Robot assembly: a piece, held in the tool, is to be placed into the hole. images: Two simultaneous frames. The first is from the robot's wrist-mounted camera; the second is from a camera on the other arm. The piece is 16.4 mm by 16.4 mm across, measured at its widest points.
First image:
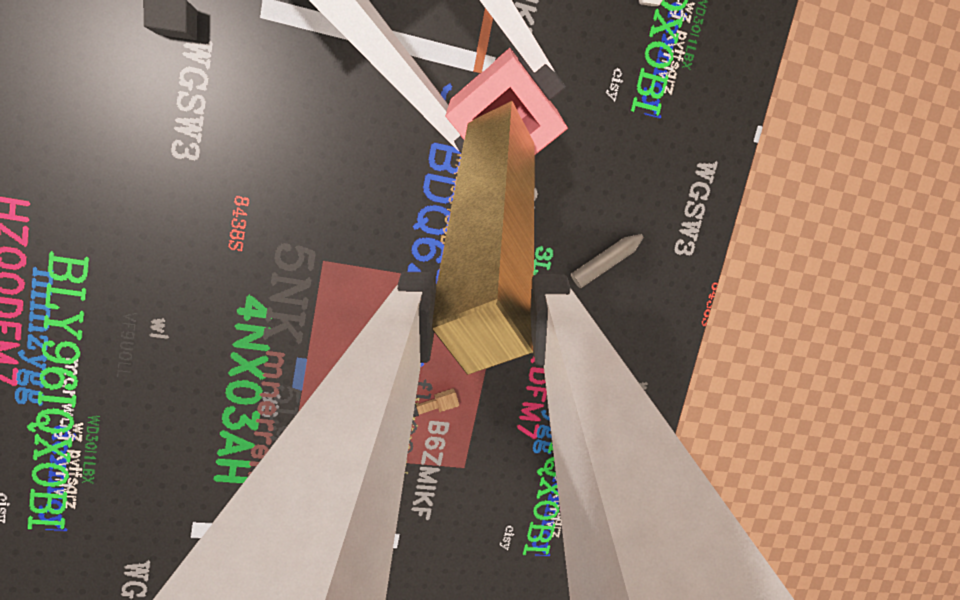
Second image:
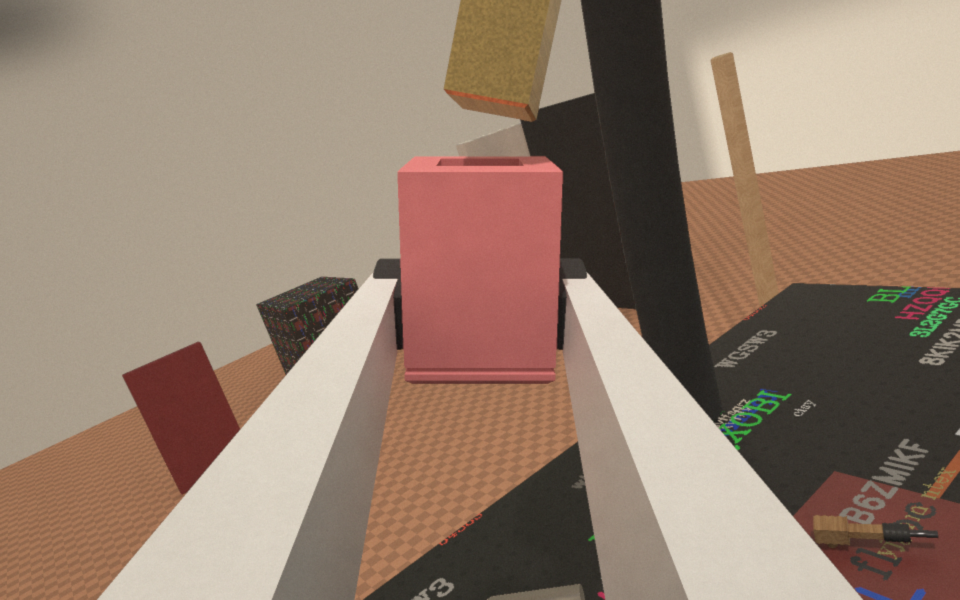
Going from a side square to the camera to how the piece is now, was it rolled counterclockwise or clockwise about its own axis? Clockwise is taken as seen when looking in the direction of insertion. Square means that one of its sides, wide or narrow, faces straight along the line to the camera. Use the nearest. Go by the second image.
Clockwise

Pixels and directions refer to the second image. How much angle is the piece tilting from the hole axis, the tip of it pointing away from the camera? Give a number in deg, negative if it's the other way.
-9
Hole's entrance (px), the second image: [480, 162]
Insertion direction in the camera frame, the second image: [0.00, 0.96, 0.29]
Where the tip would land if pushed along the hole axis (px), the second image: [491, 162]

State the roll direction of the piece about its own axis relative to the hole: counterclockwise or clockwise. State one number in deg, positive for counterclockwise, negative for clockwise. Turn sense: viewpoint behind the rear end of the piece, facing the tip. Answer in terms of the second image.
-11

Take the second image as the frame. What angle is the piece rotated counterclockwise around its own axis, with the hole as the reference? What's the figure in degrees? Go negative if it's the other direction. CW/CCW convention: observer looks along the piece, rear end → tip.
-11
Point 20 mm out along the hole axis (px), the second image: [480, 58]
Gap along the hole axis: 11 mm
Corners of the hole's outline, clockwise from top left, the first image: [471, 119], [510, 86], [540, 125], [502, 157]
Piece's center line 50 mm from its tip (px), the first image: [493, 212]
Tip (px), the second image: [491, 108]
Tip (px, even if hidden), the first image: [501, 132]

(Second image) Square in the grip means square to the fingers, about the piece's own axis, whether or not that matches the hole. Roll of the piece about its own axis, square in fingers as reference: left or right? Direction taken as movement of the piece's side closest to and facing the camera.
Right
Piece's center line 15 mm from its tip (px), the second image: [507, 31]
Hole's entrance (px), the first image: [506, 122]

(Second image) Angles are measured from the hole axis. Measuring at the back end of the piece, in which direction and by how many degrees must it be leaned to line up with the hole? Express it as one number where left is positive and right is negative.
+12°

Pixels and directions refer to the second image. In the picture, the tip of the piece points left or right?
left
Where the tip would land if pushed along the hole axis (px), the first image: [500, 126]

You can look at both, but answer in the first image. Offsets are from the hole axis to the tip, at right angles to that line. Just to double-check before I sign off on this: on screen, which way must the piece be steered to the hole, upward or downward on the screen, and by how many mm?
Upward, 1 mm

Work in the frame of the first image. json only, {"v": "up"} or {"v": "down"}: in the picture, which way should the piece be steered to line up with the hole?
{"v": "up"}

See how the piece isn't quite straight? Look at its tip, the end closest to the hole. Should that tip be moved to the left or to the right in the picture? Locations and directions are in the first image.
Left
